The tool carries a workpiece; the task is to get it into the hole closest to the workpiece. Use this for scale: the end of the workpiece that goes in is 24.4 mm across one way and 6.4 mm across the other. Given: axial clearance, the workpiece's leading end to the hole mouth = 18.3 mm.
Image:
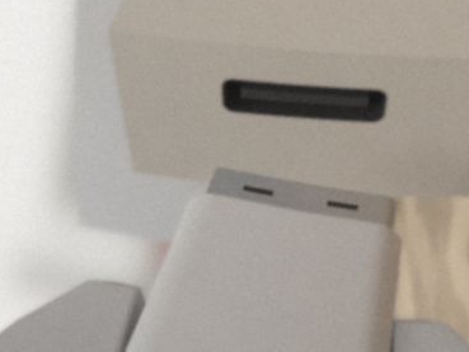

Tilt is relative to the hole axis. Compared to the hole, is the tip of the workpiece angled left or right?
Right.
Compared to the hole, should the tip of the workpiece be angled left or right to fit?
Left.
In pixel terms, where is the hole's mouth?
[303, 101]
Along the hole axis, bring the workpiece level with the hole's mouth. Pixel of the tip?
[310, 104]
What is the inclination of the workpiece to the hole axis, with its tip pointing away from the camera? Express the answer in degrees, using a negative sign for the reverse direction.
1
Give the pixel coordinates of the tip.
[303, 197]
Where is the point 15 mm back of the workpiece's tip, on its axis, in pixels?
[279, 288]
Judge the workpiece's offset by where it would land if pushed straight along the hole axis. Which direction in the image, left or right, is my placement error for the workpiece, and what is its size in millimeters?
Right, 1.1 mm
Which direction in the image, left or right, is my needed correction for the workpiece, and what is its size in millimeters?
Left, 1.1 mm
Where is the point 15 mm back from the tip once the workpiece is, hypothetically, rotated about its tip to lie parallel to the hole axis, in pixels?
[295, 292]
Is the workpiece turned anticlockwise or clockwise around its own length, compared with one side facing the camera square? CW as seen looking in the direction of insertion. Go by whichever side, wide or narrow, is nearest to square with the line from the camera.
anticlockwise
